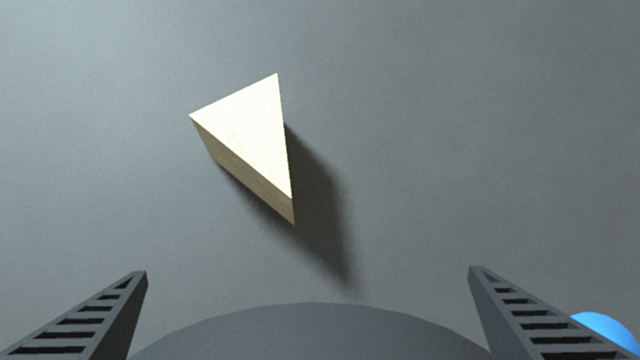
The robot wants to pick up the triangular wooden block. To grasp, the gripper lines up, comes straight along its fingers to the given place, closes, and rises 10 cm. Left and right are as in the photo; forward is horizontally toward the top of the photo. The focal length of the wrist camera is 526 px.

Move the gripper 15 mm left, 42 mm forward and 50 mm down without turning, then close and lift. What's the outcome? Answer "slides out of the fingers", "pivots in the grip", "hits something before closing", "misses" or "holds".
holds

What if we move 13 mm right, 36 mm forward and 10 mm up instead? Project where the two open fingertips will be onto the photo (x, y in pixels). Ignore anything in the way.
(195, 144) and (511, 141)

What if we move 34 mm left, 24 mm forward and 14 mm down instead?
(61, 207) and (345, 203)

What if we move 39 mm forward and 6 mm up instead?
(154, 140) and (462, 137)

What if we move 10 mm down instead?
(156, 282) and (459, 277)

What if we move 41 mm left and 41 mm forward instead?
(26, 141) and (325, 138)
